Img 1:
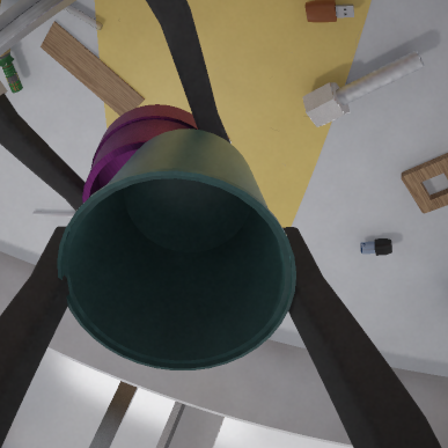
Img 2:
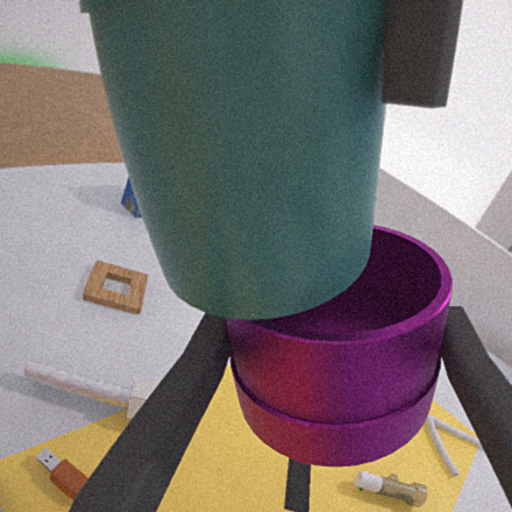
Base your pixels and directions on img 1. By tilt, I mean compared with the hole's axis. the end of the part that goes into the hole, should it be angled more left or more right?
left

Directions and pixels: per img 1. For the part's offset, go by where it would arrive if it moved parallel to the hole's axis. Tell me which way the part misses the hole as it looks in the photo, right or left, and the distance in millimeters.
Right, 14.3 millimeters

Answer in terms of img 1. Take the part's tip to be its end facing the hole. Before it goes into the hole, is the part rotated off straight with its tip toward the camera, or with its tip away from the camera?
It's rotated with its tip away from the camera.

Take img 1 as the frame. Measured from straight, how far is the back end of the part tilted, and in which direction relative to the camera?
8°, toward the camera

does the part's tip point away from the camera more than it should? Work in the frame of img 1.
yes

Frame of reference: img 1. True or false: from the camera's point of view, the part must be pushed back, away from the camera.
True

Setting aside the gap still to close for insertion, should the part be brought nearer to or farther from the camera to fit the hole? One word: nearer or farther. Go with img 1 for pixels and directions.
farther
